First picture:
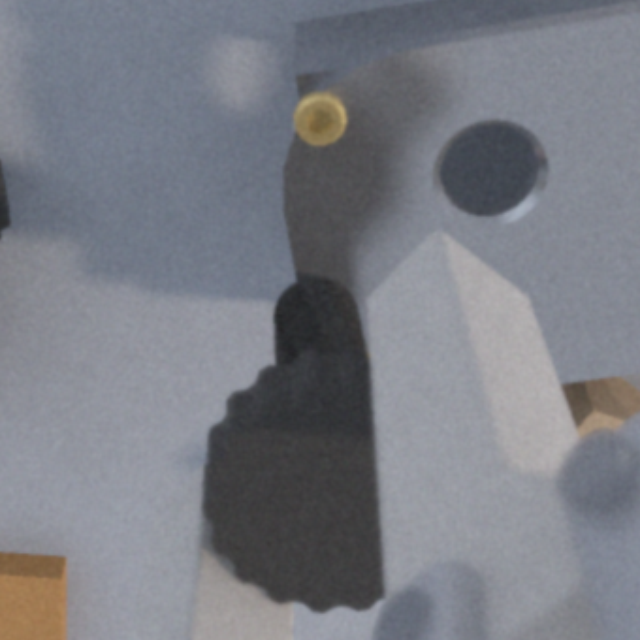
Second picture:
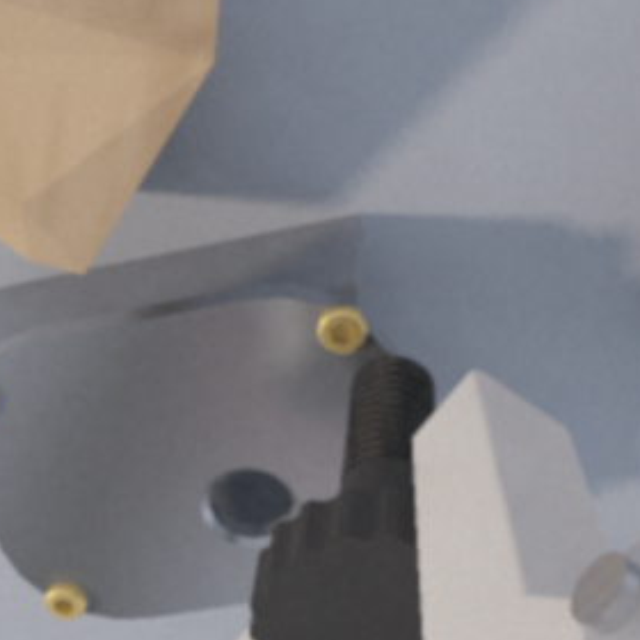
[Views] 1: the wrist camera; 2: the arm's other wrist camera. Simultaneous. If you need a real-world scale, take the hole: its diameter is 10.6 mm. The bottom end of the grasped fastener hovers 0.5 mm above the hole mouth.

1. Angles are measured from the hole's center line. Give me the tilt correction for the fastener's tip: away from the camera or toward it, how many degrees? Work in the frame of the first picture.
Toward the camera, 3.4°

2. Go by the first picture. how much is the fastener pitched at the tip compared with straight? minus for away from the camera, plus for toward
-3.4°

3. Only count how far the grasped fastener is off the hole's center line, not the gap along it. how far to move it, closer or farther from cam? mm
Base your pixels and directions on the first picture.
closer, 12.8 mm

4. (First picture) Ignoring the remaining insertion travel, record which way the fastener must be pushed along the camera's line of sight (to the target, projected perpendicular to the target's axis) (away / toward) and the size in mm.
Toward, 12.8 mm

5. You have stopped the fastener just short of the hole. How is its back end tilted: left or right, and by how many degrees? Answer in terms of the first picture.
Right, 2.6°

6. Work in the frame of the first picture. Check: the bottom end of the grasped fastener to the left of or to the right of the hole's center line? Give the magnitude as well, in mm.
Left, 21.5 mm

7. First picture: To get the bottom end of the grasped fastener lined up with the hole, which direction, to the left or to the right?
Right

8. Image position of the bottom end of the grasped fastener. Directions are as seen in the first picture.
[315, 314]

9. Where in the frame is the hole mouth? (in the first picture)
[490, 174]

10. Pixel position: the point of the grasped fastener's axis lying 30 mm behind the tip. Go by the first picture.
[332, 452]

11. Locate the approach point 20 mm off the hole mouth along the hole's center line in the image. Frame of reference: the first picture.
[518, 259]

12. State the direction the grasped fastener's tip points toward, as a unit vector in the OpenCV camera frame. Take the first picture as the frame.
[-0.03, -0.48, 0.88]

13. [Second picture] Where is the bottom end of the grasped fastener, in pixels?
[393, 389]

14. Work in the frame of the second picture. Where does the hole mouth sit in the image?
[250, 508]

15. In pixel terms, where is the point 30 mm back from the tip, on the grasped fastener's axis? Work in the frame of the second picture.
[382, 567]

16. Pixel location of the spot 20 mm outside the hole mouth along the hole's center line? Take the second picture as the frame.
[233, 615]

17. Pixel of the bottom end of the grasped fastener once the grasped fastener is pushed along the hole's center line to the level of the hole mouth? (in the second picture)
[393, 387]

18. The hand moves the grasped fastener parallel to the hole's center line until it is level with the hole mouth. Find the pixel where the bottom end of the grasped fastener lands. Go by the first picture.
[315, 312]
